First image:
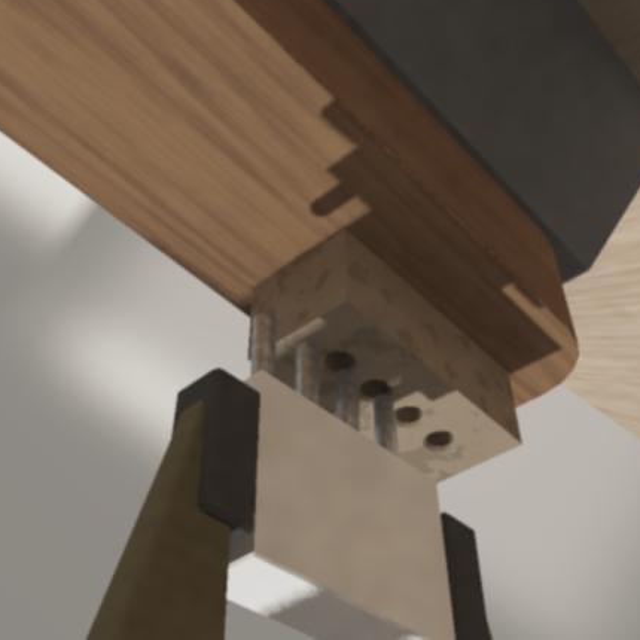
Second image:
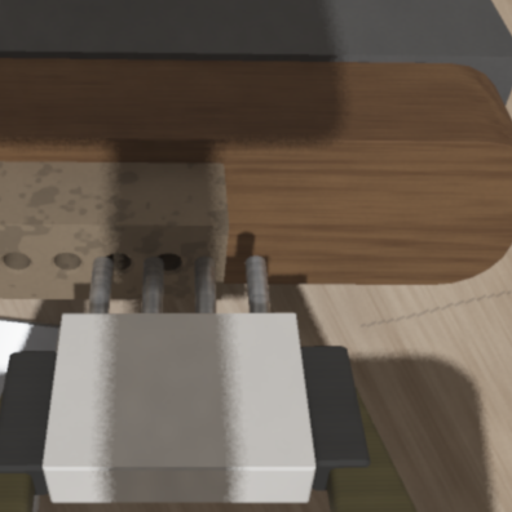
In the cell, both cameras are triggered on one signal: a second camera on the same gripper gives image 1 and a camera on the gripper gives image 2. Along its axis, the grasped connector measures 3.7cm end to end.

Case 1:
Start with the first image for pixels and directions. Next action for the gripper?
Twist the grasped connector 2° clockwise, as seen from its tail end. Move the grasped connector 9.0 mm right and 10.3 mm away from the camera. Then guide it straight in.

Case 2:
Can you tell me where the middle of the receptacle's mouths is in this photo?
(391, 404)

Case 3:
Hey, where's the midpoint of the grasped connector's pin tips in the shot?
(326, 362)

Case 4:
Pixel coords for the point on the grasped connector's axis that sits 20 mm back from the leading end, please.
(329, 489)

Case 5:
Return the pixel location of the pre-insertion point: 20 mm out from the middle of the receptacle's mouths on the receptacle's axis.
(400, 528)

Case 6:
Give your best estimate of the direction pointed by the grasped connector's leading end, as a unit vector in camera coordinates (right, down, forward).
[-0.02, -0.68, 0.73]

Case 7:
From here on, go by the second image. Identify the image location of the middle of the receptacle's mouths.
(92, 263)

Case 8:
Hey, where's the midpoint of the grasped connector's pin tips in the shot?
(179, 262)

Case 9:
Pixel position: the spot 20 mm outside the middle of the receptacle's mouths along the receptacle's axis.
(83, 372)

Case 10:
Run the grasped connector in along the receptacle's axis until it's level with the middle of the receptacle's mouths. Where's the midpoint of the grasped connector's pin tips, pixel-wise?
(179, 261)

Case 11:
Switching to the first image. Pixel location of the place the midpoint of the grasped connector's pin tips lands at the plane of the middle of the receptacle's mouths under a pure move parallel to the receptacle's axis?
(326, 360)
